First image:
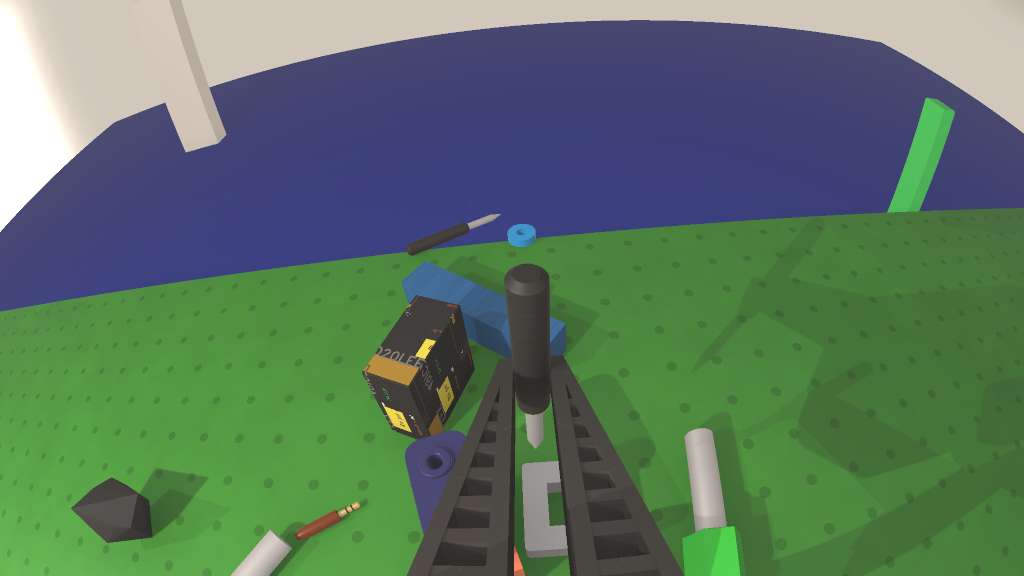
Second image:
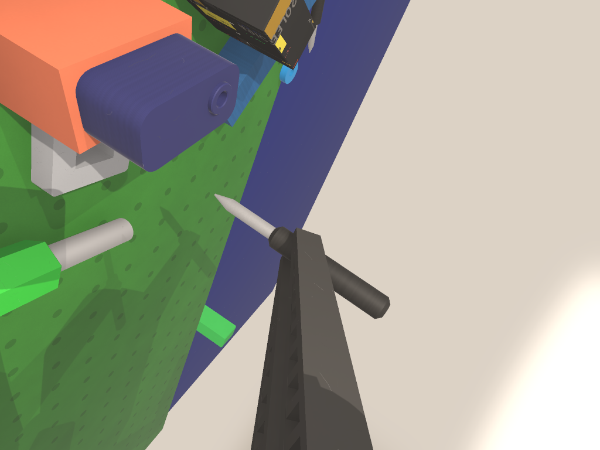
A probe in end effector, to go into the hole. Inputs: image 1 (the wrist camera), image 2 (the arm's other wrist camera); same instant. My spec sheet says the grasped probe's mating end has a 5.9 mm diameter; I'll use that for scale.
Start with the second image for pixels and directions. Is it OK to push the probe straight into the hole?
Not yet. Tilt the probe's tail end 2° up in the image, pivoting on its tip. Move the probe 36.3 mm up in the image and 19.2 mm towards the camera. Then slide it straight in.
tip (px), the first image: (535, 447)
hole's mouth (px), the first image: (434, 461)
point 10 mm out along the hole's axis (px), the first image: (429, 449)
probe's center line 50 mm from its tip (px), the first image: (532, 372)
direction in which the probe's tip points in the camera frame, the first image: [0.06, 0.70, 0.71]
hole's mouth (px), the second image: (222, 99)
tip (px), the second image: (214, 194)
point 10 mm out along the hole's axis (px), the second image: (242, 111)
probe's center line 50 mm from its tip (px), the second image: (305, 256)
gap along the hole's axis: 9.8 mm
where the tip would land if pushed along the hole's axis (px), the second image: (197, 183)
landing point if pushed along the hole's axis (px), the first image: (537, 458)
